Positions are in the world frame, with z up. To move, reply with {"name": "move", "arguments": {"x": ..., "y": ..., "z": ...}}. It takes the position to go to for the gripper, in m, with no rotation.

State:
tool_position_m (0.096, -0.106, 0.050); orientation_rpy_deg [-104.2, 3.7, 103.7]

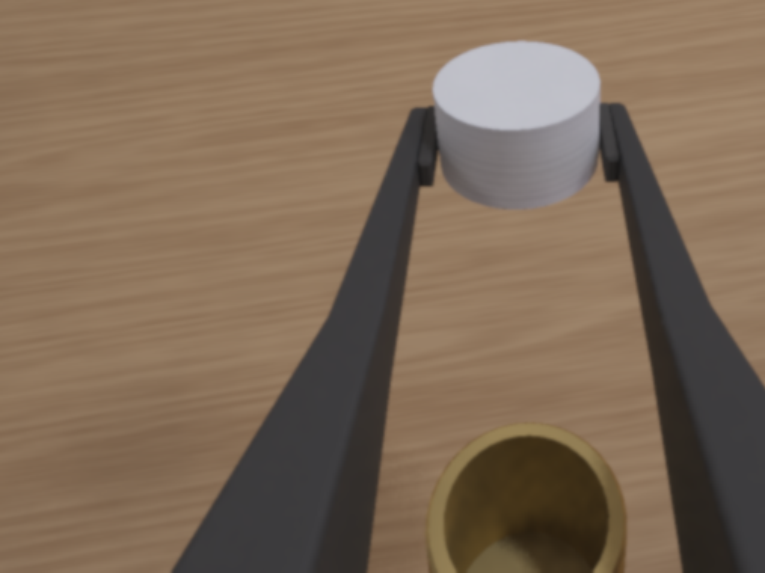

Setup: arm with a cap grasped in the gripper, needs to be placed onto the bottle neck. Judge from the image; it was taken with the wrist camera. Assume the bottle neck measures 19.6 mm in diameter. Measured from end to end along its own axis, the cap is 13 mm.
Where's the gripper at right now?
(0.096, -0.106, 0.050)

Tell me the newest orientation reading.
[-104.2, 3.7, 103.7]
